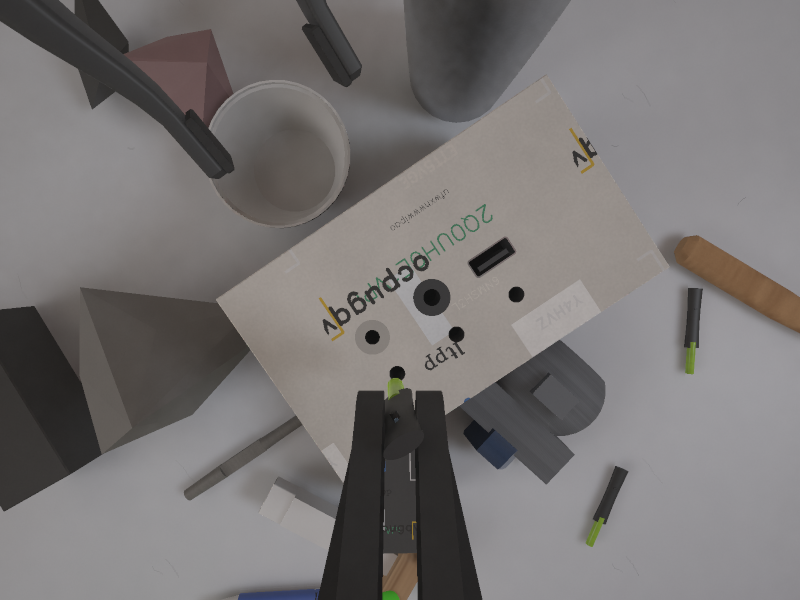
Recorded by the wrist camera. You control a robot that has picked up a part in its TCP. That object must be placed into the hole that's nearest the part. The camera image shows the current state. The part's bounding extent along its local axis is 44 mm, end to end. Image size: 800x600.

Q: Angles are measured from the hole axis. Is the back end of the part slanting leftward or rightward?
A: It slants rightward.
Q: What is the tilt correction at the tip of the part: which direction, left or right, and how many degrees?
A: Right, 2°
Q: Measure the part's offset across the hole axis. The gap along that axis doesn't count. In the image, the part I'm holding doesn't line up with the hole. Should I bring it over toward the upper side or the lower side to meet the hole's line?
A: lower
